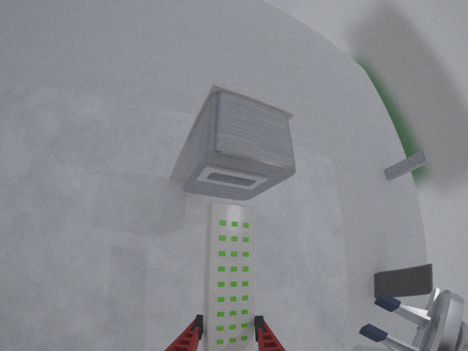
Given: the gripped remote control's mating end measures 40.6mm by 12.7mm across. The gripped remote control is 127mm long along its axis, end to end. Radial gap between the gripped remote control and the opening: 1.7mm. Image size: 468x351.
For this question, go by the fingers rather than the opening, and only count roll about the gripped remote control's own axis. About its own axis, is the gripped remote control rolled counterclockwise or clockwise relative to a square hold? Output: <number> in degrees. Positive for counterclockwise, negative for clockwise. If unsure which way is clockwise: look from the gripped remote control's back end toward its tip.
-28
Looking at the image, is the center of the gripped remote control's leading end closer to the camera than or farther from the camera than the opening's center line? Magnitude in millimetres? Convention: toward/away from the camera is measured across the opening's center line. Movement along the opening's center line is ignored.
Unclear from this view: probably between 4.0 mm closer and 7.0 mm farther. I'd look again from closer, or from another side.
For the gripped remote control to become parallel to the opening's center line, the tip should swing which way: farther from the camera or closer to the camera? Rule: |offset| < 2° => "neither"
neither
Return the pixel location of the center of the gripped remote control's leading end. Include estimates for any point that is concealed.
(231, 205)
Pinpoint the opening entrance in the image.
(231, 179)
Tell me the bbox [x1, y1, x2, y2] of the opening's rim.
[206, 172, 256, 186]
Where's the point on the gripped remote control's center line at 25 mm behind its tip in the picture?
(231, 234)
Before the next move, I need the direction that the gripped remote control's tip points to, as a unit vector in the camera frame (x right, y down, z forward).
[0.02, -0.91, 0.40]
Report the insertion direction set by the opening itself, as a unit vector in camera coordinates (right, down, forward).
[0.00, -0.91, 0.40]
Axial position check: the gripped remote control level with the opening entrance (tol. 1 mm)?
No
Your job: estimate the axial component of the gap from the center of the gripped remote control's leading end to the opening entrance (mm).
23.6
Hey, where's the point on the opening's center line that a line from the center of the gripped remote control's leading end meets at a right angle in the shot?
(231, 205)
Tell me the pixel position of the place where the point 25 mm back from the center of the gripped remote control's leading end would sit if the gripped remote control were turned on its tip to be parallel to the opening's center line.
(231, 234)
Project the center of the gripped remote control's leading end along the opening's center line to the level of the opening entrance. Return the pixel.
(231, 179)
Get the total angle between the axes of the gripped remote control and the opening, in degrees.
1
